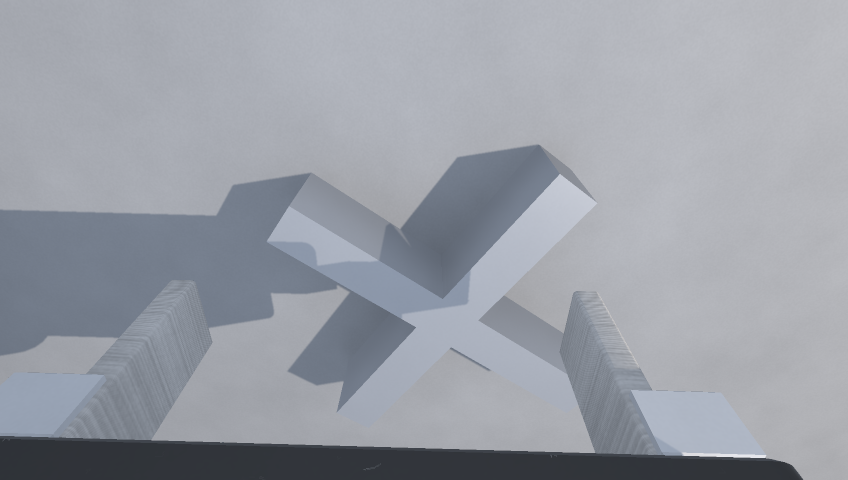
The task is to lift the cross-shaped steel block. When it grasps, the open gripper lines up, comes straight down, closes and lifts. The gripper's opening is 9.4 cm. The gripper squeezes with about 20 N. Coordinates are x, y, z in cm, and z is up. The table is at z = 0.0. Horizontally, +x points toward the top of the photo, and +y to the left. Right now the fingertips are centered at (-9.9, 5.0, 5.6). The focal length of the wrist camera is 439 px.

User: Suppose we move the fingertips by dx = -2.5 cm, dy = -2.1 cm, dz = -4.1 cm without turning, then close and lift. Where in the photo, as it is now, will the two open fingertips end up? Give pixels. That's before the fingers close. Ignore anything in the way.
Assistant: (328, 293) and (581, 300)

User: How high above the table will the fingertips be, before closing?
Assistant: 1.4 cm

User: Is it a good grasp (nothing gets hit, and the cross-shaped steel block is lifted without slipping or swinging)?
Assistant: Yes
